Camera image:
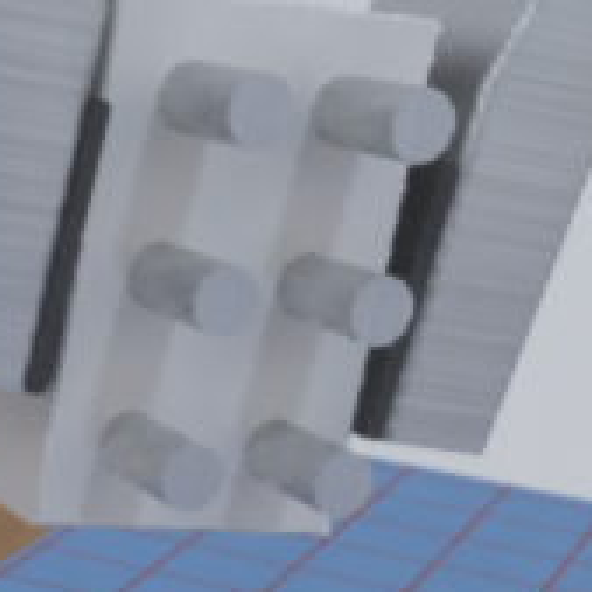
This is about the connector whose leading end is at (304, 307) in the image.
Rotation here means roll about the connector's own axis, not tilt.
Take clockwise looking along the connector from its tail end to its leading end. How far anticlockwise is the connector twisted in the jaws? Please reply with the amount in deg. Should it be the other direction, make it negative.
-4

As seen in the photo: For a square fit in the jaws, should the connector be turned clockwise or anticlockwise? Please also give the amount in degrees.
4 degrees clockwise

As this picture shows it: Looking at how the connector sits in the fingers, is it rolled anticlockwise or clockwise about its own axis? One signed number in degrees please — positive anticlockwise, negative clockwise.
+4

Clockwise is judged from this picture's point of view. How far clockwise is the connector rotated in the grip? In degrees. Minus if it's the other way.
-4
